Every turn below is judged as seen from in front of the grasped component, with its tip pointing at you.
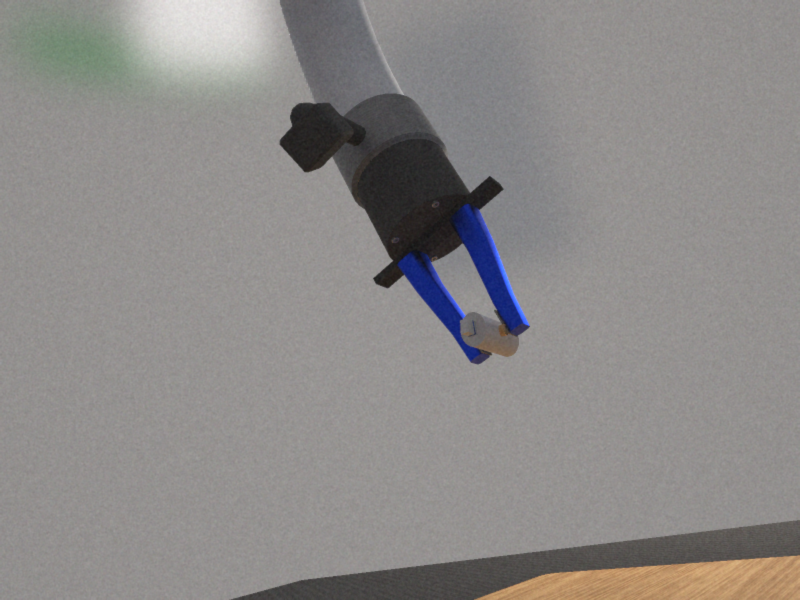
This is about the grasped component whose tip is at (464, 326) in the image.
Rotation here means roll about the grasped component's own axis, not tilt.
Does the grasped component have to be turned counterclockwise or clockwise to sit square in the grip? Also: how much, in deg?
19° counterclockwise

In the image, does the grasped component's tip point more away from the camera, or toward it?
Toward

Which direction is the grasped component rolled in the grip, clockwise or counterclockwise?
Clockwise
